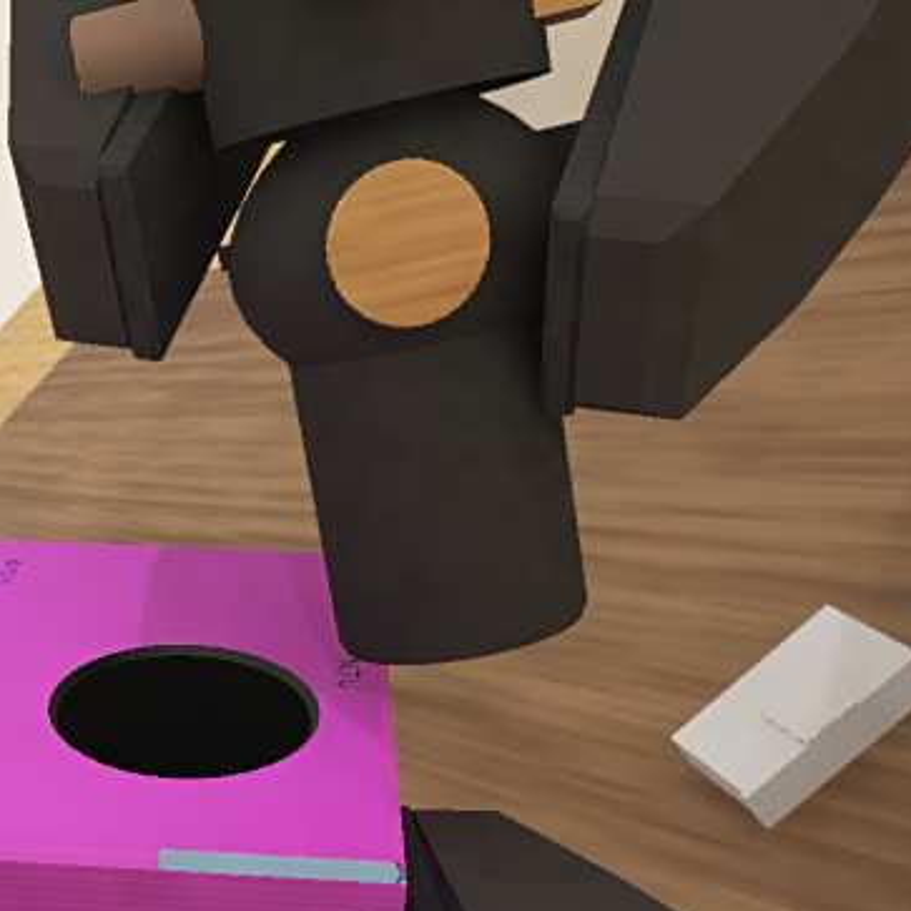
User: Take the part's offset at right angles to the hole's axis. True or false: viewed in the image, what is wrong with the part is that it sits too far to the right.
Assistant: True
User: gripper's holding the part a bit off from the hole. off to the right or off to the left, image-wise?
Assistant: to the right
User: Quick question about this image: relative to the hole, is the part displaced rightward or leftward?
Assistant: It's displaced rightward.
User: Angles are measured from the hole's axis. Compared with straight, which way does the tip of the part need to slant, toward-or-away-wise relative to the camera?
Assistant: Away from the camera
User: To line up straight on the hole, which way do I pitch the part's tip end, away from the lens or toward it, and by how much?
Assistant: Away from the lens, 12.5°
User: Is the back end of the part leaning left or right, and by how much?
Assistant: Left, 14.2°
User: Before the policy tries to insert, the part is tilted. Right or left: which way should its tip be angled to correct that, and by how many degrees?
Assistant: Left, 14.2 degrees
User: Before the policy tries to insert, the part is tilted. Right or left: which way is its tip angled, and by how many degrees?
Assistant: Right, 14.2 degrees
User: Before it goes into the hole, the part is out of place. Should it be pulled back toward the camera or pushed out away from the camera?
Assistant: Pulled back
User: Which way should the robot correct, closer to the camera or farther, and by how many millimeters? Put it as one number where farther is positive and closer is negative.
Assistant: -3 mm
